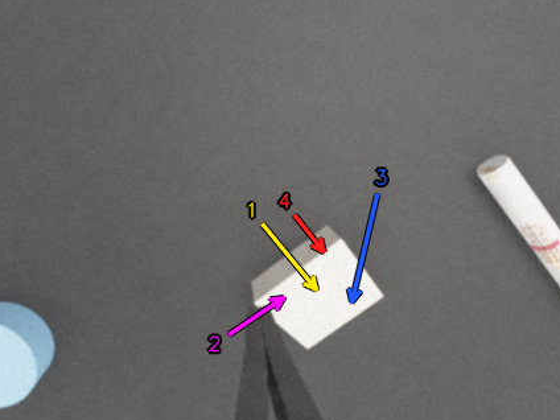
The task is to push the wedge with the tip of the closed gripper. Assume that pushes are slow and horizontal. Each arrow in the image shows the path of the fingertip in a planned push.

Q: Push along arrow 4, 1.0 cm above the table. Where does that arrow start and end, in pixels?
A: From (295, 216) to (323, 251)

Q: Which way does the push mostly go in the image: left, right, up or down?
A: down

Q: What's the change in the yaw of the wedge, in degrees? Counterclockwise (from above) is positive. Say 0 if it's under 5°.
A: -18
